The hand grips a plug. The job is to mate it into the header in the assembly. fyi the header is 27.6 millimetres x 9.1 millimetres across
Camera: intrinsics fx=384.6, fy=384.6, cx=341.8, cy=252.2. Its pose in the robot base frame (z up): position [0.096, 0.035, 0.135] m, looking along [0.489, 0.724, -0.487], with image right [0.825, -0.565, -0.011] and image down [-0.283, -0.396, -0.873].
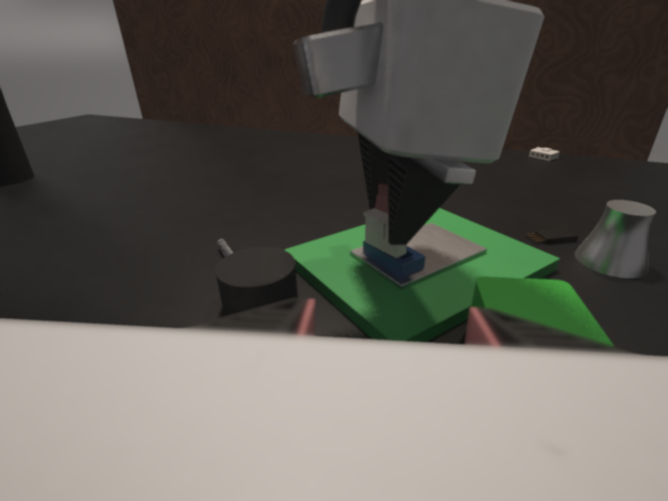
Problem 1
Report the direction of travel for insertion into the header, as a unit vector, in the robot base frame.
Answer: [0.00, 0.00, -1.00]
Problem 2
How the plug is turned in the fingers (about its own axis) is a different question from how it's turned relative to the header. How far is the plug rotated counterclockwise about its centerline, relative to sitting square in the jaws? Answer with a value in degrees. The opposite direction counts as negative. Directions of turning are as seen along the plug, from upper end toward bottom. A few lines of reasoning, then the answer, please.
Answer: Across its bottom, its midline runs from (369, 239) to (401, 255)
Square in the fingers, that would run from (377, 237) to (392, 258)
So it's rolled about 26° counterclockwise
=> 26
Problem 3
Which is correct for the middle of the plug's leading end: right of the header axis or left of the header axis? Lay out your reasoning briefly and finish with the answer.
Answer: Bottom at (384, 247), header at (393, 247)
Gap along the axis ≈ 4.3 mm
Pushed straight in, it lands at (384, 253)
Its miss has a component of 8.3 px left
Scale that way ≈ 1.65 px/mm
Offset = 8.3 / 1.65 = 5.0 mm
=> Left
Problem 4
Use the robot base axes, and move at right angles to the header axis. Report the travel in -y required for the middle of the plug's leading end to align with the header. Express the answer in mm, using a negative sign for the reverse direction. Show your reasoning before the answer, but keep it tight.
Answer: Move right ≈ 5.0 mm, along [0.74, -0.67, 0.00]
Move away from the camera ≈ 8.0 mm, along [0.67, 0.74, 0.00]
y: 5.0 × -0.67 + 8.0 × 0.74 = 2.6 mm
=> -2.6
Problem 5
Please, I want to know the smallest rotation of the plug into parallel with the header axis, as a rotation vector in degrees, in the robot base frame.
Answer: [0, 1, 0]
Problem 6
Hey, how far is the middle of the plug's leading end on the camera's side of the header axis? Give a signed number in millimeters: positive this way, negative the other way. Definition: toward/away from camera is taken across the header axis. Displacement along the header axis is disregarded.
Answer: 8.0
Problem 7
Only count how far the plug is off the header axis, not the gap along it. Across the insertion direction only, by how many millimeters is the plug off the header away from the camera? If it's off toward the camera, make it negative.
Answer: -8.0 mm
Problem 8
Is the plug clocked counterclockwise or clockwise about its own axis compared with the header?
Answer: Counterclockwise
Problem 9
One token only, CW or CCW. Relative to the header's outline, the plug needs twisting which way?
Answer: CW
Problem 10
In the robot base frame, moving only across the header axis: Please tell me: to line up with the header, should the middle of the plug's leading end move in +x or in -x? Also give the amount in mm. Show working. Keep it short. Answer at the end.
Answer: Move right ≈ 5.0 mm, along [0.74, -0.67, 0.00]
Move away from the camera ≈ 8.0 mm, along [0.67, 0.74, 0.00]
x: 5.0 × 0.74 + 8.0 × 0.67 = 9.1 mm
=> +x, 9.1 mm
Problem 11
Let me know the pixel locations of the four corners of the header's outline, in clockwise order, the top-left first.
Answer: (373, 241), (384, 237), (414, 254), (402, 259)
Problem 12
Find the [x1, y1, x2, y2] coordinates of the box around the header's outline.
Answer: [373, 237, 414, 259]
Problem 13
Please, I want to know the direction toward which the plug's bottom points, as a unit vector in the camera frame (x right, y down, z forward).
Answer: [0.02, 0.87, 0.49]
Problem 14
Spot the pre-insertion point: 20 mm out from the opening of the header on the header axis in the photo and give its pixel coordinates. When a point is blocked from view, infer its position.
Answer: (394, 218)
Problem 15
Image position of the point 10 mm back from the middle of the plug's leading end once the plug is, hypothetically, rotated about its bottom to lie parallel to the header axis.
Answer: (385, 232)
